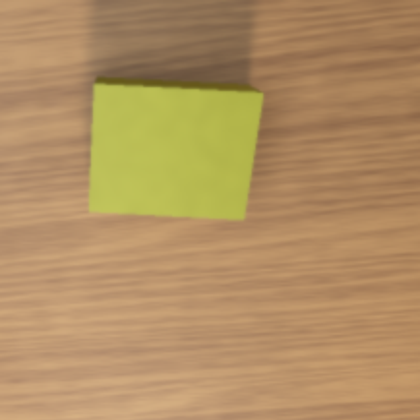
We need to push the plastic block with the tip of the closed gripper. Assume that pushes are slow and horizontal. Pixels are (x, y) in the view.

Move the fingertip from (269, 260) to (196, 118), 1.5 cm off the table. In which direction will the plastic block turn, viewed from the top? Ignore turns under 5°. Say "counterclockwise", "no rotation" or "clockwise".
counterclockwise
